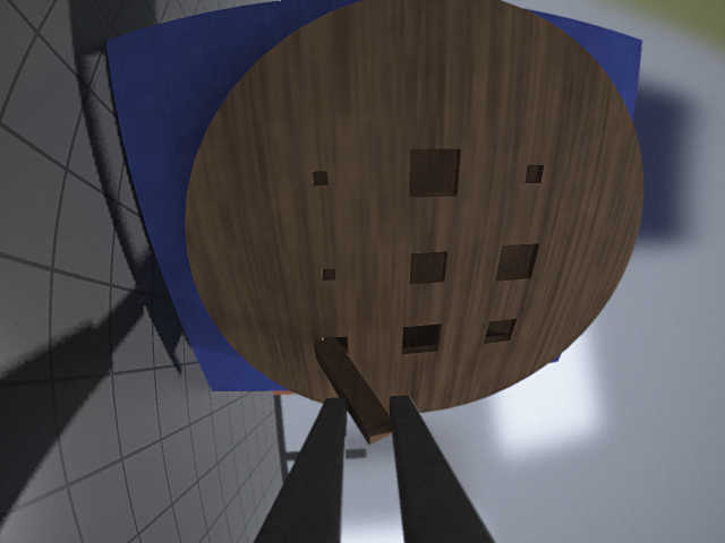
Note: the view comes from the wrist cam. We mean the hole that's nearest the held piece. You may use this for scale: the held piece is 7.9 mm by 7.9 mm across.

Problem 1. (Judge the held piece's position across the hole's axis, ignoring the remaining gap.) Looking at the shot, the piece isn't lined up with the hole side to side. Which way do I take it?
Right

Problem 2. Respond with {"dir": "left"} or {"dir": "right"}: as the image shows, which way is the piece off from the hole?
{"dir": "left"}

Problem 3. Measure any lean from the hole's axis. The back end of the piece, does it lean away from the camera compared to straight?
No

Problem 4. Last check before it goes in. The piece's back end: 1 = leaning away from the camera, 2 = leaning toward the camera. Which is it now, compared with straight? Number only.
2

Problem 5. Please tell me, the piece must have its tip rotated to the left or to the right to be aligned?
To the right.

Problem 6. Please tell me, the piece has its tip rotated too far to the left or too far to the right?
Too far to the left.

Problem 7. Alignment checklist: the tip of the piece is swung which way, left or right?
left

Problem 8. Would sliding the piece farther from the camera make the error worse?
No
